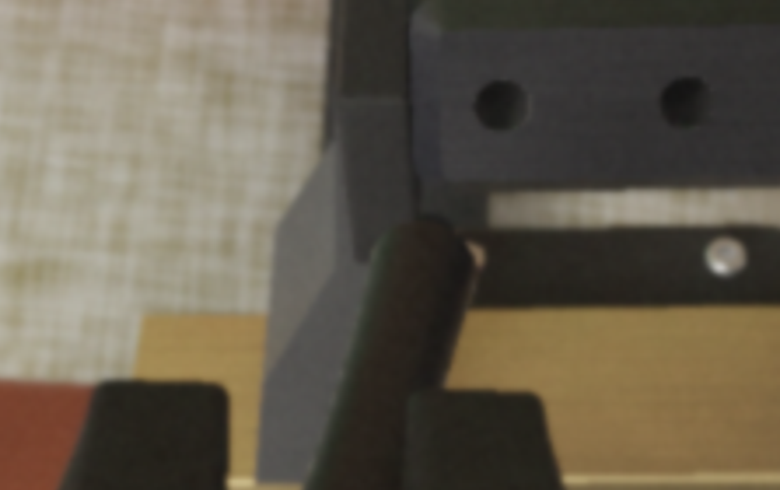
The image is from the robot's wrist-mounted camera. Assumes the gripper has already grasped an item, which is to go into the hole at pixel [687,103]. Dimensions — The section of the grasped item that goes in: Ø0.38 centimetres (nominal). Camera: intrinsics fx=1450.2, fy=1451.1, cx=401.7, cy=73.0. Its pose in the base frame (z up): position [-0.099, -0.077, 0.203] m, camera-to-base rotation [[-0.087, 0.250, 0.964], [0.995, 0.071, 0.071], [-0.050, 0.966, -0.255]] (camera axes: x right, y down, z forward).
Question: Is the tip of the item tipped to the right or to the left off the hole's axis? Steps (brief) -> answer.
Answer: Tip at (434, 232)
20 mm back along its center line: (389, 391)
If it were straight, that would be at (431, 394)
The difference has a component of 40.8 px to the left
At about 17.13 px/mm, that's 40.8 / 17.13 = 2.4 mm
Its tail end leans asin(2.4 / 20) = 7° that way, so its tip points to the right
Answer: Right

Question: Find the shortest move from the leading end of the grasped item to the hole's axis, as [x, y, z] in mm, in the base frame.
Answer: [-4.9, 19.0, -4.5]

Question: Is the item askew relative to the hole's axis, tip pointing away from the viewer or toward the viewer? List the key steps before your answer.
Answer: Tip at (434, 232)
20 mm back along its center line: (389, 391)
If it were straight, that would be at (431, 394)
The difference has a component of 7.9 px toward the viewer
At about 14.85 px/mm, that's 7.9 / 14.85 = 0.5 mm
Its tail end leans asin(0.5 / 20) = 1° that way, so its tip points away from the viewer
Answer: Away

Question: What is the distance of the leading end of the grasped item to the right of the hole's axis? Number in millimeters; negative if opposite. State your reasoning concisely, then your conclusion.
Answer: Tip at (434, 232), hole at (687, 103)
Gap along the axis ≈ 12.9 mm
Pushed straight in, it lands at (435, 155)
Its miss has a component of 257.9 px to the left
Scale that way ≈ 12.85 px/mm
Offset = 257.9 / 12.85 = 20.1 mm
Answer: -20.1

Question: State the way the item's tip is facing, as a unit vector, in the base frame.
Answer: [0.79, 0.19, -0.59]
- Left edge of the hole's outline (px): (659, 108)
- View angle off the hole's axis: 24 degrees
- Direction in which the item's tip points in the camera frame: [0.15, -0.36, 0.92]
